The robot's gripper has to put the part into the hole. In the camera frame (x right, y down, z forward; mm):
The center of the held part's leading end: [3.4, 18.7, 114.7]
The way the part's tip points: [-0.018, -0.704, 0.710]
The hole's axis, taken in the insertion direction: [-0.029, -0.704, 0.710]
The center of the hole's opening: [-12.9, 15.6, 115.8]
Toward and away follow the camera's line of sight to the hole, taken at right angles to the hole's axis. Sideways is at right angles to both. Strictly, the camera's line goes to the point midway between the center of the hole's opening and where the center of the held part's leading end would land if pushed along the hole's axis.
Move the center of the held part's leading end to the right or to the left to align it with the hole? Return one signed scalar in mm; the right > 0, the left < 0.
-16.2
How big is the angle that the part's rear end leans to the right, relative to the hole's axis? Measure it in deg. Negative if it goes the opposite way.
-0.6
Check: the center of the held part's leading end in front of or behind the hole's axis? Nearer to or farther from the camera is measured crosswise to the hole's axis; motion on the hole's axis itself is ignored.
Behind
